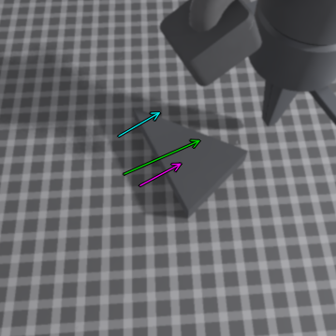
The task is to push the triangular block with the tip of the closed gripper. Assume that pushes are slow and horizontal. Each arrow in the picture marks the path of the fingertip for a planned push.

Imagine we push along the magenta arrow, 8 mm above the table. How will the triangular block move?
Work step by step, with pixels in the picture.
The push goes from [139, 185] to [180, 164].
In the picture, it goes mostly right.
The center of mass is at [188, 159].
The push's line passes through the center of mass.
Pushing right, through the center of mass, slides it with almost no turn.
Answer: It slides along with almost no turn.
